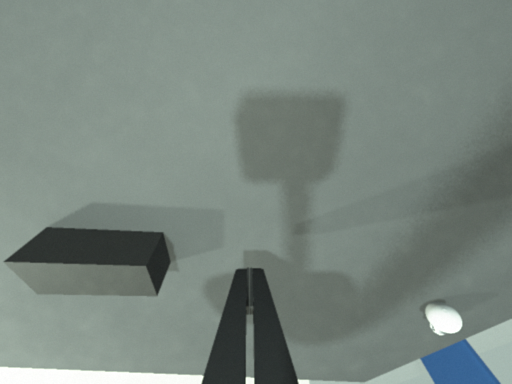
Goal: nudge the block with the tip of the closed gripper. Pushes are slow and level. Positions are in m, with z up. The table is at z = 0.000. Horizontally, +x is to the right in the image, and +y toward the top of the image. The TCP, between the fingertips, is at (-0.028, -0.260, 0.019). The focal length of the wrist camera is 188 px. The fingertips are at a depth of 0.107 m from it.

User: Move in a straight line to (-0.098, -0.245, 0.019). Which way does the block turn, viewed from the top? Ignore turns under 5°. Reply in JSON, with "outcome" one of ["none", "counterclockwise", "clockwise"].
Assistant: {"outcome": "counterclockwise"}

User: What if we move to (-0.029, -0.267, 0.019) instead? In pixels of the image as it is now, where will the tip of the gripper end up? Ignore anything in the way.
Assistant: (249, 279)

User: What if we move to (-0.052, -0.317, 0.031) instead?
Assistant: (216, 336)

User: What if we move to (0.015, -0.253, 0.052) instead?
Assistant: (354, 333)
